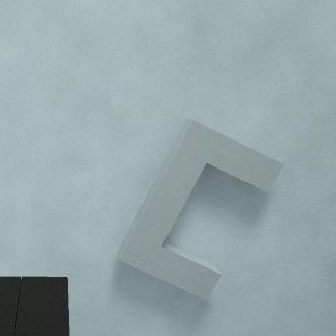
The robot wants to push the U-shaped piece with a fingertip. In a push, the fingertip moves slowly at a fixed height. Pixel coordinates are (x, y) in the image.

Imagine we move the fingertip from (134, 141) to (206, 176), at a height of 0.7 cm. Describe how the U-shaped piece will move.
It slides, and turns clockwise by about 35° (seen from above).
